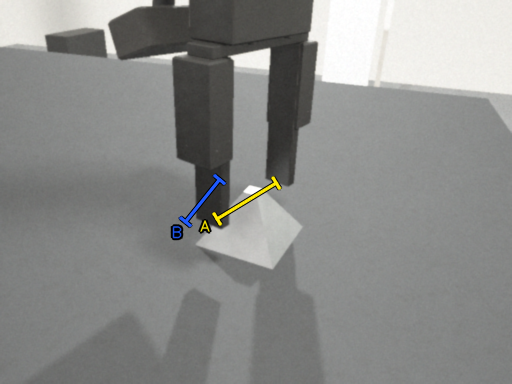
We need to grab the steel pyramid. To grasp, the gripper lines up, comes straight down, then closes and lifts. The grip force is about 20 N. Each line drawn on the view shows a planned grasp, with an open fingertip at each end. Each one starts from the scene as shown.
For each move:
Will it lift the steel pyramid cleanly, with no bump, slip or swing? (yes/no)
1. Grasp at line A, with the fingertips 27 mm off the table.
no
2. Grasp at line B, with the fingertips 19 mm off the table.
no
